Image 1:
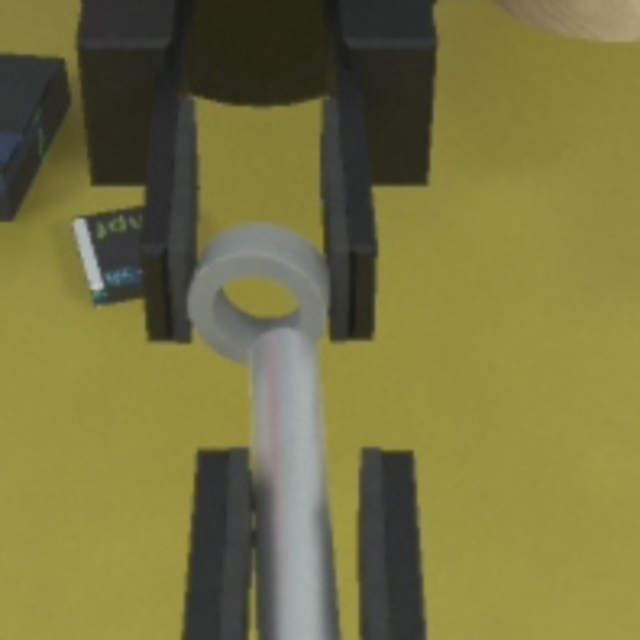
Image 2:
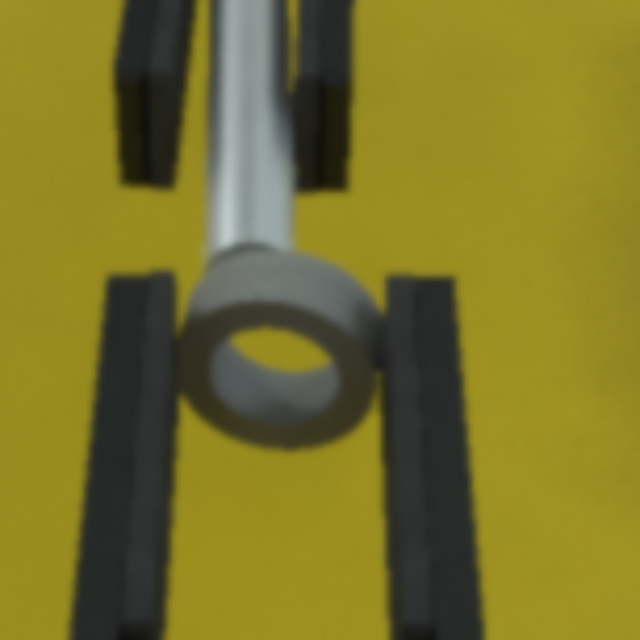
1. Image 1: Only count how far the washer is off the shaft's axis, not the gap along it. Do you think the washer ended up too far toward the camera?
Yes

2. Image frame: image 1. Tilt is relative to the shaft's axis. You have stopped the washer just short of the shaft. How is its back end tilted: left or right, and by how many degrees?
Right, 9°

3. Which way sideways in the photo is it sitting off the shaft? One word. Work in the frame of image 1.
left
